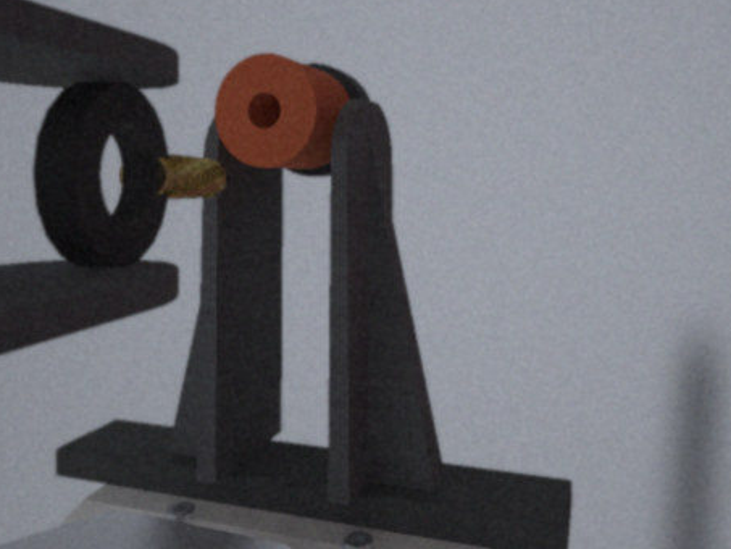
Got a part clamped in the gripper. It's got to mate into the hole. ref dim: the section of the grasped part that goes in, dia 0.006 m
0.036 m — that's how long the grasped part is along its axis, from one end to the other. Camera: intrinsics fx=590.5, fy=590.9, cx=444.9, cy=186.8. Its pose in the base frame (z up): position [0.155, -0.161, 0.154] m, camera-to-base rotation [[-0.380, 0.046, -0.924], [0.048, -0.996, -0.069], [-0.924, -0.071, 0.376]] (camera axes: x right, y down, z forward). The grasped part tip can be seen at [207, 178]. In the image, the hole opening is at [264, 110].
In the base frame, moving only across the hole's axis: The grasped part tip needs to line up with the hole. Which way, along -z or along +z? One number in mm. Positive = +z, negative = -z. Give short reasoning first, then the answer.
Move toward the bottom of the picture ≈ -11.6 mm, along [0.05, -1.00, 0.04]
Move to the far side ≈ -1.8 mm, along [0.13, 0.04, 0.99]
z: -11.6 × 0.04 + -1.8 × 0.99 = -2.2 mm
=> -2.2
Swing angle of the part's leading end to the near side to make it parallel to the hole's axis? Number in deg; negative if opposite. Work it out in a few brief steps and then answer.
Leading end at [207, 178]
30 mm back along its center line: [92, 174]
If it were straight, that would be at [19, 177]
The difference has a component of 63.5 px to the near side
At about 7.94 px/mm, that's 63.5 / 7.94 = 8.0 mm
Its tail end leans asin(8.0 / 30) = 15° that way, so its leading end points to the far side
=> +15
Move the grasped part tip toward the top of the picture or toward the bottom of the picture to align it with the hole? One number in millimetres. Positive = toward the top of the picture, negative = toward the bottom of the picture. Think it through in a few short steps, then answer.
Leading end at [207, 178], hole at [264, 110]
Gap along the axis ≈ 10.9 mm
Pushed straight in, it lands at [248, 178]
Its miss has a component of 68.9 px toward the bottom of the picture
Scale that way ≈ 5.95 px/mm
Offset = 68.9 / 5.95 = 11.6 mm
=> +11.6
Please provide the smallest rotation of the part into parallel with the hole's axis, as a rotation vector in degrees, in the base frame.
[0, -16, -2]
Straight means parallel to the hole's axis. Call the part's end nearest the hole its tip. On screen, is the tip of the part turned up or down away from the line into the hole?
down
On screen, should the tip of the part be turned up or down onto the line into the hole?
up
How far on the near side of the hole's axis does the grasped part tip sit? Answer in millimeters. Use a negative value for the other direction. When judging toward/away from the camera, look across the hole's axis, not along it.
-1.8
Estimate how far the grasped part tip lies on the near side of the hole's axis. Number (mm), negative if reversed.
-1.8
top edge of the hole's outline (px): [265, 91]
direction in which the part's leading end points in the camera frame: [-0.02, 0.00, 1.00]
